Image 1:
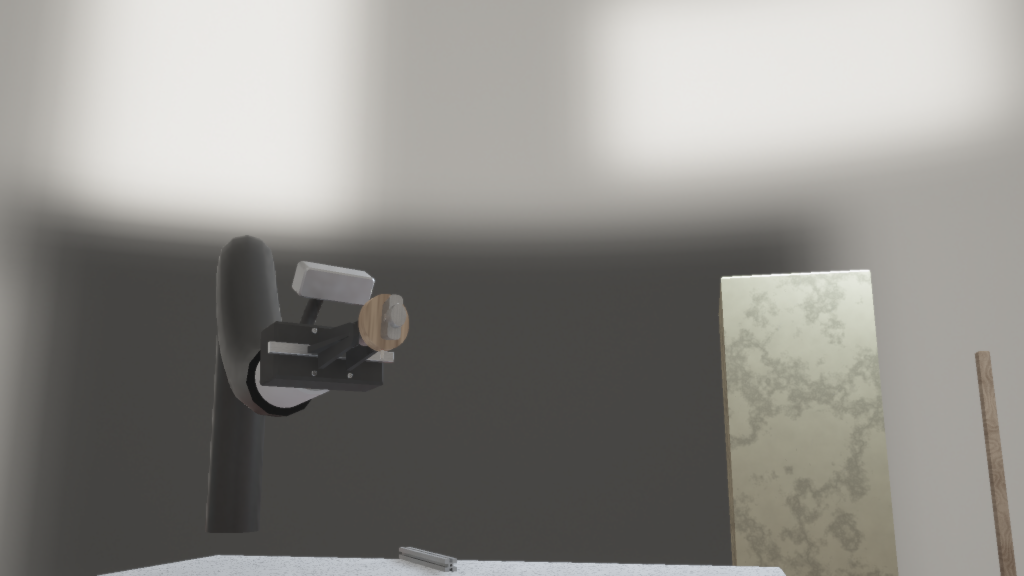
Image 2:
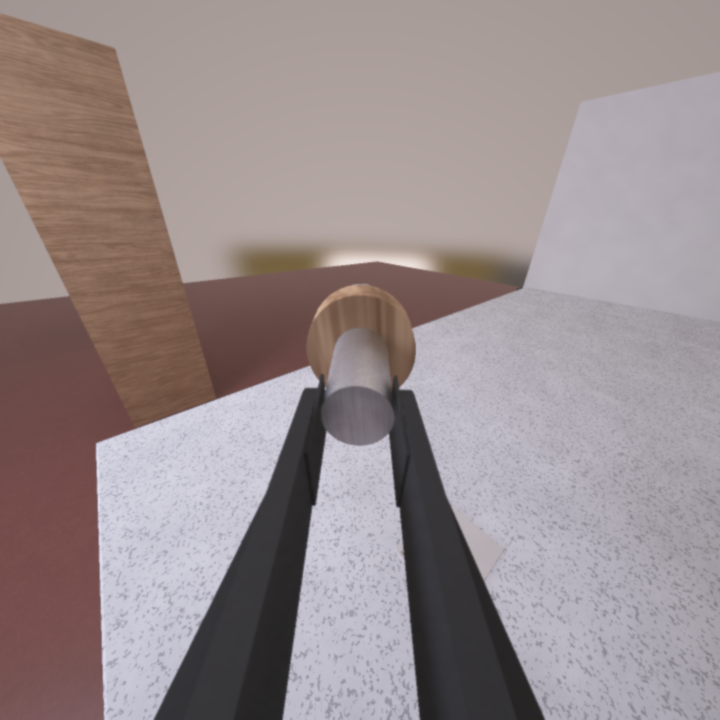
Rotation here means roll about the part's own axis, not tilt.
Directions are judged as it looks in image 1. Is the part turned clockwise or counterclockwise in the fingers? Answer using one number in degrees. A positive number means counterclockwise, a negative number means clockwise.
-5
